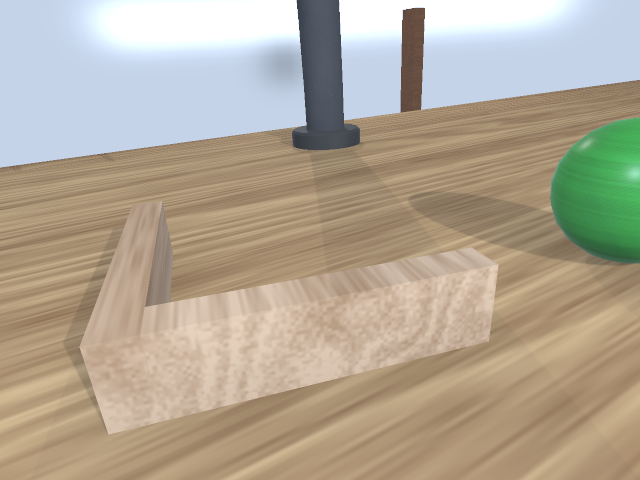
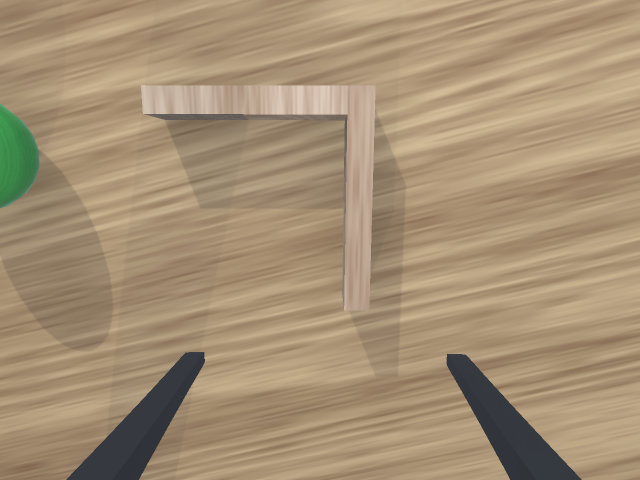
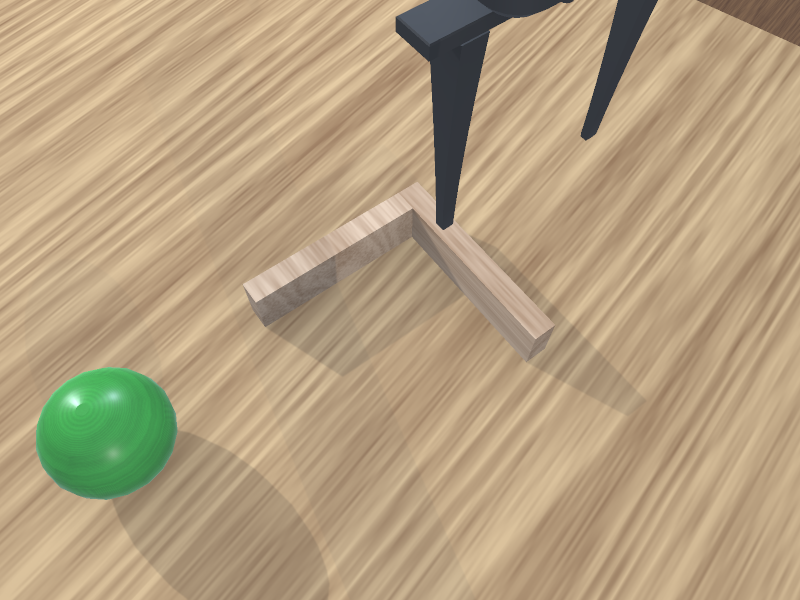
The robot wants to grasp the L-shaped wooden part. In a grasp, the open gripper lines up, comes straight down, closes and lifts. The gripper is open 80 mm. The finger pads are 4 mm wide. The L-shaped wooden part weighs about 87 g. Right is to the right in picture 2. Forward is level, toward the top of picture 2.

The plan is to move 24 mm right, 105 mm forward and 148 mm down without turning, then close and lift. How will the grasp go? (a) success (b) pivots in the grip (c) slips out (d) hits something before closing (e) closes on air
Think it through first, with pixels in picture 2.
Open fingertips: (300, 95) and (425, 95)
Their height above the table: 14 mm
Way in: a finger hits the L-shaped wooden part at (290, 93).
Answer: d

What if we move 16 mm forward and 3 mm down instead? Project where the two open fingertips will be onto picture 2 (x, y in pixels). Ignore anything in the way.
(204, 307) and (446, 309)

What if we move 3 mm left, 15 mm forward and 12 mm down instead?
(203, 302) and (430, 303)

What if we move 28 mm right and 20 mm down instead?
(292, 332) and (504, 333)

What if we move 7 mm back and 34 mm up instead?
(166, 443) and (484, 446)

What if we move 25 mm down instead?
(223, 327) and (428, 328)

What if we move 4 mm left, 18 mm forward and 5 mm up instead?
(183, 311) and (442, 312)

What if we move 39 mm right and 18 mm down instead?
(321, 334) and (536, 336)
